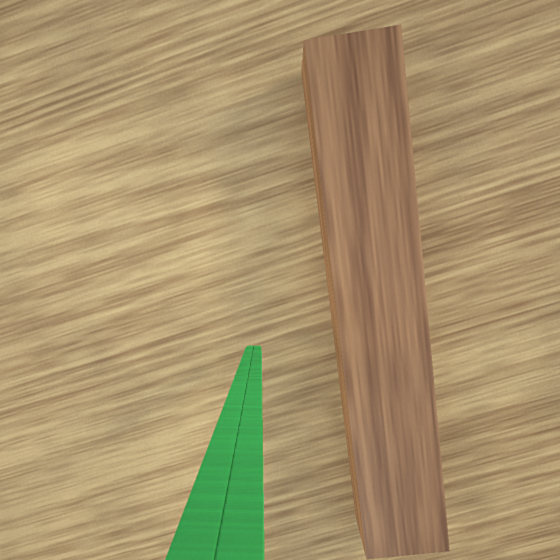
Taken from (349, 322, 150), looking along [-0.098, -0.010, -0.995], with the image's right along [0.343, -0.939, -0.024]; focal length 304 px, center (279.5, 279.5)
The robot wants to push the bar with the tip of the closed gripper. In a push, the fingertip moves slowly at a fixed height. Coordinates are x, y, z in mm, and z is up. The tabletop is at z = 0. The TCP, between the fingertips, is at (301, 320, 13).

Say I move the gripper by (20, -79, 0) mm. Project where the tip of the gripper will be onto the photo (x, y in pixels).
(429, 367)

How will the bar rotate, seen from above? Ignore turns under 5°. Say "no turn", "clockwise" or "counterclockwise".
counterclockwise

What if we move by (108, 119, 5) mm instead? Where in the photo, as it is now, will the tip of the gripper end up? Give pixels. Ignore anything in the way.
(67, 12)

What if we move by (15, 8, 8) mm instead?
(246, 317)

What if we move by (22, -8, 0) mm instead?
(285, 310)
